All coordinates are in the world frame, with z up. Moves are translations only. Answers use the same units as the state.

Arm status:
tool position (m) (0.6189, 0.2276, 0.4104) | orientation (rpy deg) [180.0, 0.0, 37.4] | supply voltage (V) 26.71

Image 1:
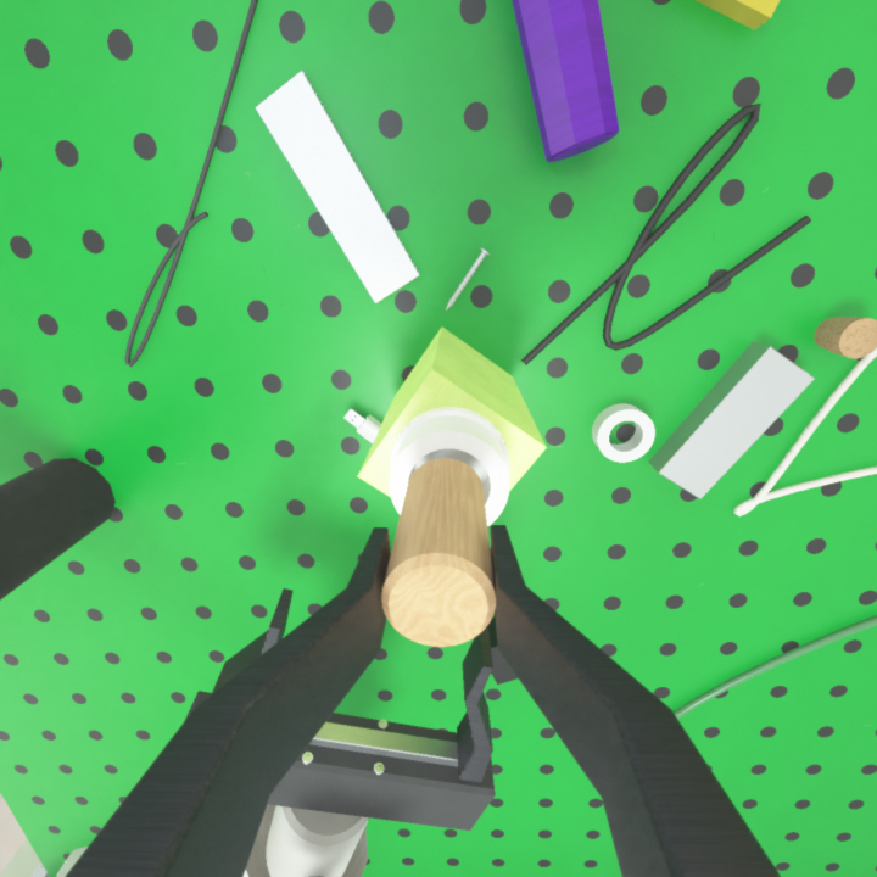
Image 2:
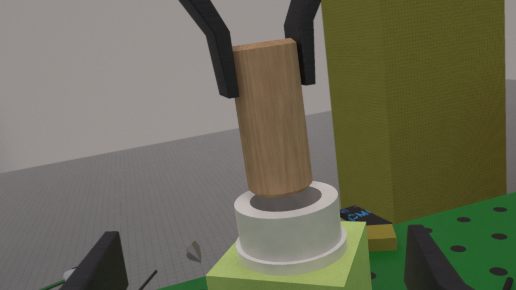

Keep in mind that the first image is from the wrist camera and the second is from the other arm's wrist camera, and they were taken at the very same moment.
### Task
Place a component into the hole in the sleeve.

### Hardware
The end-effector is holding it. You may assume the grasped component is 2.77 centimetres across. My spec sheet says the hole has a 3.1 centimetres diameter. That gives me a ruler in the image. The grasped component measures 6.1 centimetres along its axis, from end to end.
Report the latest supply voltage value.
26.71 V
